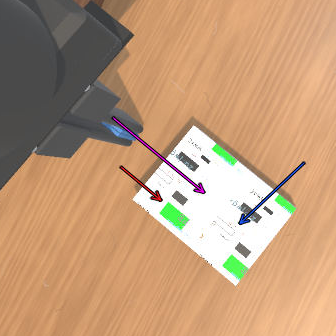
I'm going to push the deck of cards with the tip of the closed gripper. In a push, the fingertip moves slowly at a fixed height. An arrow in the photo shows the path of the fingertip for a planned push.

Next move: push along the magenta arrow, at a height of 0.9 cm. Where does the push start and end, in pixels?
From (113, 118) to (203, 192)

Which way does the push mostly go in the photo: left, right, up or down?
right

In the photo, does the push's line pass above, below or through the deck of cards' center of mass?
Through it

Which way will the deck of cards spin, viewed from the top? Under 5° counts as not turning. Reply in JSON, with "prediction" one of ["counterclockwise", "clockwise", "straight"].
{"prediction": "straight"}
